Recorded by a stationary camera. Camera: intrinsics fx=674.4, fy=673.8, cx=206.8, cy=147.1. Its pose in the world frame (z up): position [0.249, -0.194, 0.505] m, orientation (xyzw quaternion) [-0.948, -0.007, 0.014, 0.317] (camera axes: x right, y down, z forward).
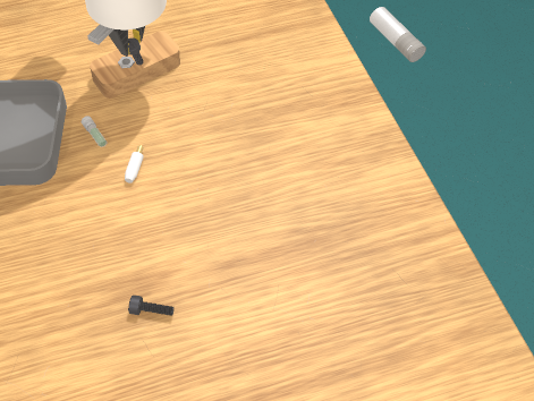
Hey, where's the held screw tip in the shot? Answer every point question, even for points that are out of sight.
[139, 62]
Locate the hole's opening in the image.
[126, 61]
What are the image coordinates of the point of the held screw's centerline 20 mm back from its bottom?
[135, 52]
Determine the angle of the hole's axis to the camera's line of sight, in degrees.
45
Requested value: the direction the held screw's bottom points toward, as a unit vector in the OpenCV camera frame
[0.15, 0.38, 0.91]
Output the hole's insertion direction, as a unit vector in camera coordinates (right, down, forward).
[0.02, 0.60, 0.80]
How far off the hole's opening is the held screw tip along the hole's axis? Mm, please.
3 mm
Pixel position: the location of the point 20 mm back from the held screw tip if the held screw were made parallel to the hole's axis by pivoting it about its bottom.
[137, 47]
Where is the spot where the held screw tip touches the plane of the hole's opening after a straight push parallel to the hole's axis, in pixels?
[140, 63]
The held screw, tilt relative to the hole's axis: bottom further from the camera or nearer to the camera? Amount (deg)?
13 degrees further
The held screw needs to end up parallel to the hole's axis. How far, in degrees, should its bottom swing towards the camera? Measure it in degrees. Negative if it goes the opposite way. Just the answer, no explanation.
13
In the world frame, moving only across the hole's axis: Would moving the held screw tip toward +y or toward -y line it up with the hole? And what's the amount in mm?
3 mm +y
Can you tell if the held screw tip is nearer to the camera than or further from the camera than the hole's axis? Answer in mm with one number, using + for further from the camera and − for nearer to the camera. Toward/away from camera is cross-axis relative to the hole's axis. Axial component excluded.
-6
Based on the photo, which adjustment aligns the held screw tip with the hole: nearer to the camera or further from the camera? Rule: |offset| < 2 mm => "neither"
Further
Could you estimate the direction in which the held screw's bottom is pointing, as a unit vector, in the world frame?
[0.12, 0.25, -0.96]
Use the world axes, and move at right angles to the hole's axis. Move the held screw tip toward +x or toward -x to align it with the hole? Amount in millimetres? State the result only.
15 mm -x
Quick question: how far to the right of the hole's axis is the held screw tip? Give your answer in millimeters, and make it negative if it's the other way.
14
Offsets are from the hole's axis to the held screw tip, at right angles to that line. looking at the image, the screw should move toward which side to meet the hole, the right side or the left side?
the left side
